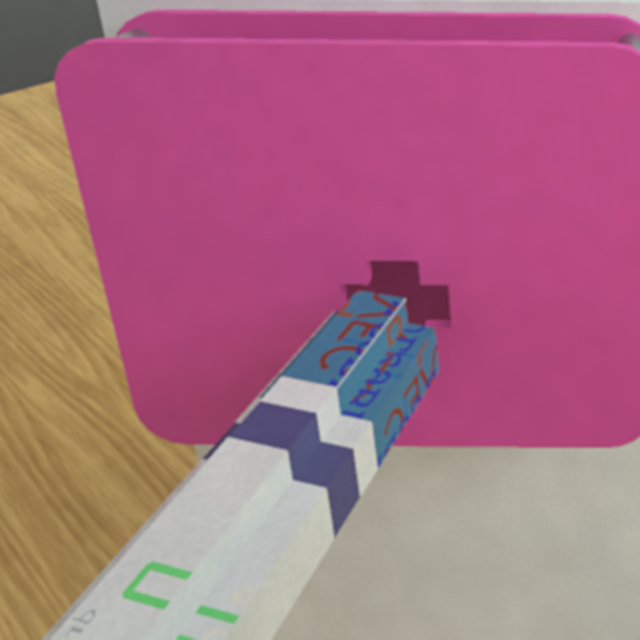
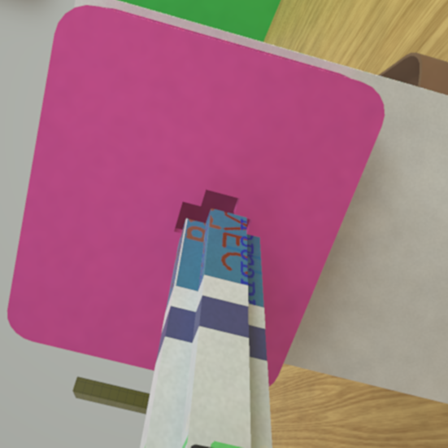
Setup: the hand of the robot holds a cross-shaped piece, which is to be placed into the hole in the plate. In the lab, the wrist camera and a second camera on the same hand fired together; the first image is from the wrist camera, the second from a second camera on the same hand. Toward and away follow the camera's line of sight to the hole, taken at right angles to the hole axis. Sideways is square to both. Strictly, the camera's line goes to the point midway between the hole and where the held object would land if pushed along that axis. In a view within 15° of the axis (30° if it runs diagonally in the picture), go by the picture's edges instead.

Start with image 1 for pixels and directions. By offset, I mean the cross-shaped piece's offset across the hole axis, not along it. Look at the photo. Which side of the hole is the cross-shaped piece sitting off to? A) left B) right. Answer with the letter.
B
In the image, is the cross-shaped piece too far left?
No
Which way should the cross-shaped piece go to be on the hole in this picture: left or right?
left
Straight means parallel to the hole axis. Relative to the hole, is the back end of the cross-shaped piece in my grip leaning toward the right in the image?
No
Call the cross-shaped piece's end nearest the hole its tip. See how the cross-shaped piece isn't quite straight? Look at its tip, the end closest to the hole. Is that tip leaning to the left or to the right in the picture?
Right
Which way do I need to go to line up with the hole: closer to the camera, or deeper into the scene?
Closer to the camera.
